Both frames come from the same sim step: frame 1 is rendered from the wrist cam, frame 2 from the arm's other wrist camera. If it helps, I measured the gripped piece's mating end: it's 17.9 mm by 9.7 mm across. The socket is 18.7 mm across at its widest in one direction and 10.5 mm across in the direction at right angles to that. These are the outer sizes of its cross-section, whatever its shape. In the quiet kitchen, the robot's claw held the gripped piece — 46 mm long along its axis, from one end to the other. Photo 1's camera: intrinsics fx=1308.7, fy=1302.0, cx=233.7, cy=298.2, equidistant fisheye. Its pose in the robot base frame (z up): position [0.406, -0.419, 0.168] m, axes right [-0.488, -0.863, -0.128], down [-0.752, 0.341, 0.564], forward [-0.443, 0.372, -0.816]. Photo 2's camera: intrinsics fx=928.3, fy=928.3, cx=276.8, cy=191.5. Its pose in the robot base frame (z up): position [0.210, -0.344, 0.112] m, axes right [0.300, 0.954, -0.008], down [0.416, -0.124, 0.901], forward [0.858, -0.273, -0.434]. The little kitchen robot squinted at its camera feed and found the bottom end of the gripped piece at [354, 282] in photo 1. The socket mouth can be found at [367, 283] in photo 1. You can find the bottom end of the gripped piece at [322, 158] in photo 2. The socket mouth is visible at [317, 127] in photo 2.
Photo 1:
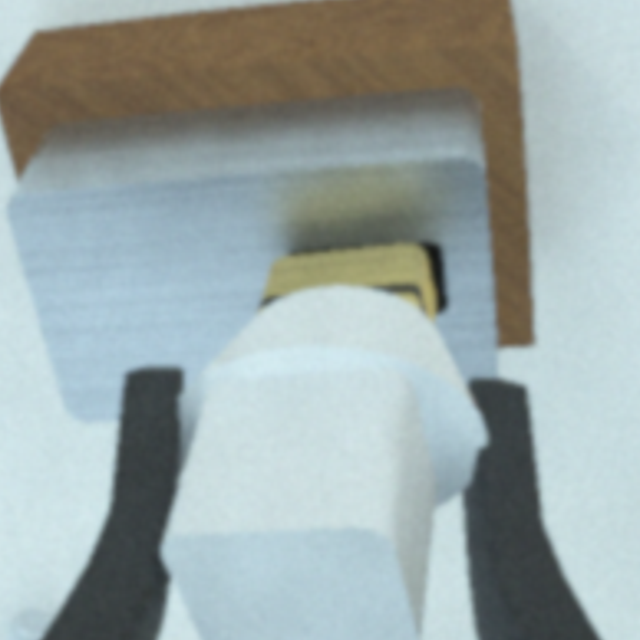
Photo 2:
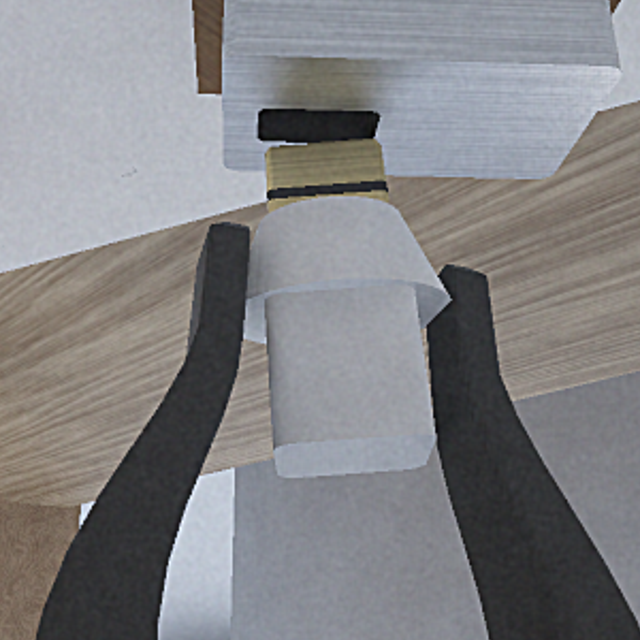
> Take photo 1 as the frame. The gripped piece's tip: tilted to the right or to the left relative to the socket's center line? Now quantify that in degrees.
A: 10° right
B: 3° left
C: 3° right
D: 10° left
C
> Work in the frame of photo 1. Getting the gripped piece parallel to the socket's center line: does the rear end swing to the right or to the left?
right
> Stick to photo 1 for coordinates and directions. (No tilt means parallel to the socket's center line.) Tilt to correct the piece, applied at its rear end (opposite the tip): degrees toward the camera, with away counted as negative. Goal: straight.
4°
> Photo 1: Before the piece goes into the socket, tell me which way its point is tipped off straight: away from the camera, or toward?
Toward
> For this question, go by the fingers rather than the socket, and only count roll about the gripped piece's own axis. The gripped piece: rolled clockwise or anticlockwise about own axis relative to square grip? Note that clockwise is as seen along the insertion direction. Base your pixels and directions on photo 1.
anticlockwise
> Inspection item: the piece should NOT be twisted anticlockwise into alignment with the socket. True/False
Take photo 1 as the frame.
True
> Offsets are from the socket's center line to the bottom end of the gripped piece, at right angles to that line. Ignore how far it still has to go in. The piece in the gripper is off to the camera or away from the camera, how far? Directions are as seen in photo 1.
To the camera, 2.6 mm.
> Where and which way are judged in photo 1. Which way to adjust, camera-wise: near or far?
Far.
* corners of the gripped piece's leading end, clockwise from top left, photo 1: [273, 257], [420, 242], [434, 307], [292, 319]
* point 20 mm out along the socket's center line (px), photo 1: [358, 388]
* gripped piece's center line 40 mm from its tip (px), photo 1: [303, 547]
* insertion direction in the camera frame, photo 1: [0.13, -0.56, 0.82]
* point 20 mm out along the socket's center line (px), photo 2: [318, 245]
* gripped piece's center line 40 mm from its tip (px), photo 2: [348, 409]
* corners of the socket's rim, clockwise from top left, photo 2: [258, 107], [381, 111], [372, 144], [256, 141]
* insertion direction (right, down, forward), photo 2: [0.01, -0.90, 0.43]
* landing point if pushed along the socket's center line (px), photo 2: [322, 136]
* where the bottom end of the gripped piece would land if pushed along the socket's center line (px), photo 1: [356, 263]
